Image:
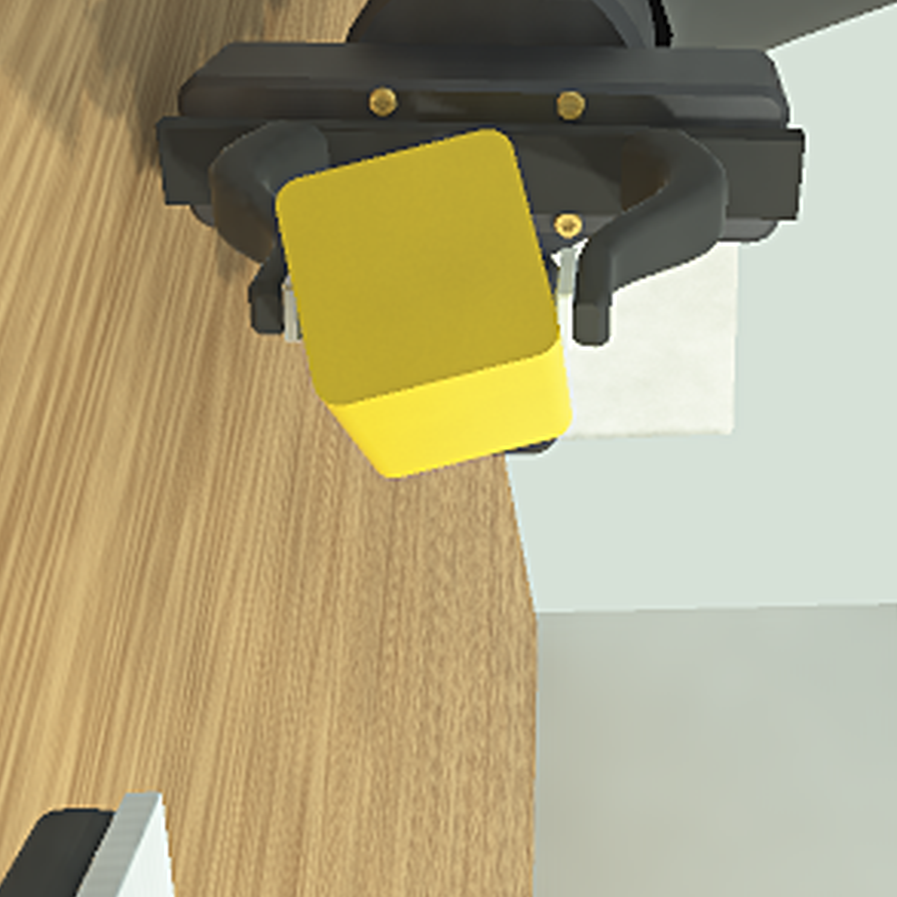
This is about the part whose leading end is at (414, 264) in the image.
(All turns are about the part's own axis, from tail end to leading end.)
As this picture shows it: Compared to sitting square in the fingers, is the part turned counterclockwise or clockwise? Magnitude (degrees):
17° counterclockwise
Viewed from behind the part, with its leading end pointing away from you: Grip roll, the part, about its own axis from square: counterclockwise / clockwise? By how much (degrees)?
17° clockwise
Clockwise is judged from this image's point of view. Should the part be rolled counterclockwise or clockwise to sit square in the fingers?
clockwise
